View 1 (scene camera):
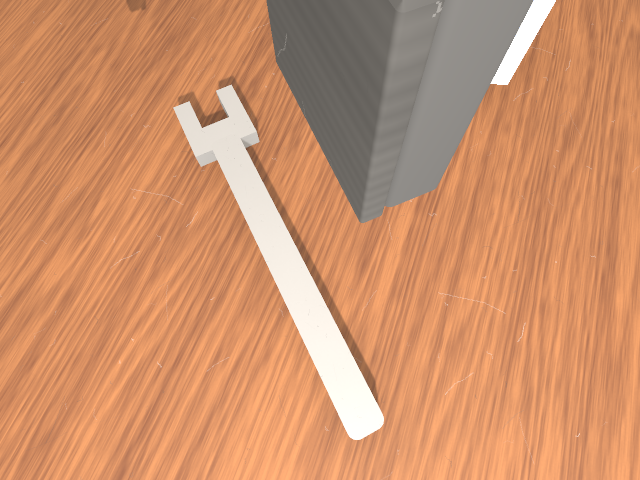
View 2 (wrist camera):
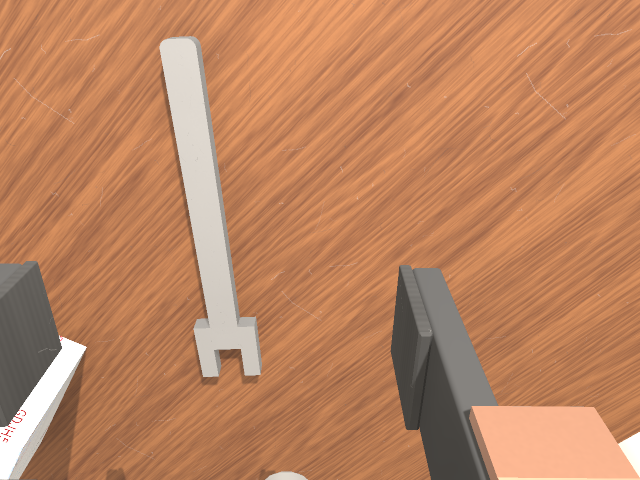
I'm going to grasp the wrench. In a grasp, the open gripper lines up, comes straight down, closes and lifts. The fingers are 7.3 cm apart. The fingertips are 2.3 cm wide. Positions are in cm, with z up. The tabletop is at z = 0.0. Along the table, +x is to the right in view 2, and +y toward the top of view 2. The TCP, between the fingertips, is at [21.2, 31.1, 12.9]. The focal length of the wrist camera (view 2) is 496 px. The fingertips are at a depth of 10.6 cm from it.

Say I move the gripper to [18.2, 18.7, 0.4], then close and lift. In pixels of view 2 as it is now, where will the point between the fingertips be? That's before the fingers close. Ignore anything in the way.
[227, 361]

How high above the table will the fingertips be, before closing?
0.4 cm

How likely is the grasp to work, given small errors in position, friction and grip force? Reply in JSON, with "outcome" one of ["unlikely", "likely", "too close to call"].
{"outcome": "likely"}
